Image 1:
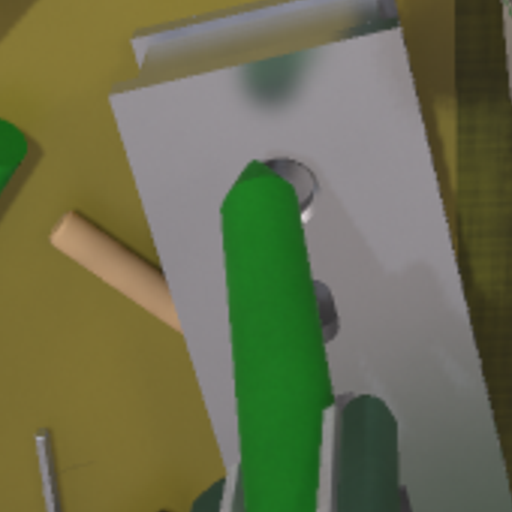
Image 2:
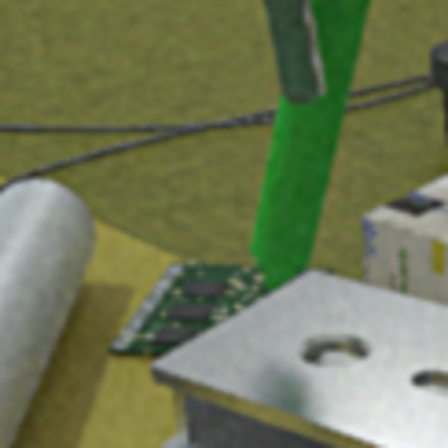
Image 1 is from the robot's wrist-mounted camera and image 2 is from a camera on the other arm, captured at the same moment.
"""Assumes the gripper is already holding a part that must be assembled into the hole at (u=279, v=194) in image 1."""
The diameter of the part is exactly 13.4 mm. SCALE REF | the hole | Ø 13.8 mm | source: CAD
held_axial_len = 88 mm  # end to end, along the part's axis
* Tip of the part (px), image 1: [254, 166]
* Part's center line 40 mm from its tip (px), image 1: [286, 409]
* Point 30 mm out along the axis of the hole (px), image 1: [273, 328]
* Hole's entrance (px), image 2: [334, 350]
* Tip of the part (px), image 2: [273, 287]
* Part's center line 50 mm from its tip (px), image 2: [322, 59]
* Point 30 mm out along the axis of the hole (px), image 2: [328, 217]
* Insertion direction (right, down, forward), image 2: [0.03, 0.82, 0.57]
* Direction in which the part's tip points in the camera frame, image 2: [-0.23, 0.78, 0.58]
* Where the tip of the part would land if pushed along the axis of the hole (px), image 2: [276, 333]
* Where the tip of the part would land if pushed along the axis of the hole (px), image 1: [258, 127]
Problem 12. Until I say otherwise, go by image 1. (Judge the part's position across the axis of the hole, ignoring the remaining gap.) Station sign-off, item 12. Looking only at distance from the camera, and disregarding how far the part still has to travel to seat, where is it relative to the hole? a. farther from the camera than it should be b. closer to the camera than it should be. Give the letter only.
b
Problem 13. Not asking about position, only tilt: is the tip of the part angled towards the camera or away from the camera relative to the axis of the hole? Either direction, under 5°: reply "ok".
Towards
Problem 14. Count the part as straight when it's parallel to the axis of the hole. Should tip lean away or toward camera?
away
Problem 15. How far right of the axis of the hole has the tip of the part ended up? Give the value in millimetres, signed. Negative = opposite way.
-5
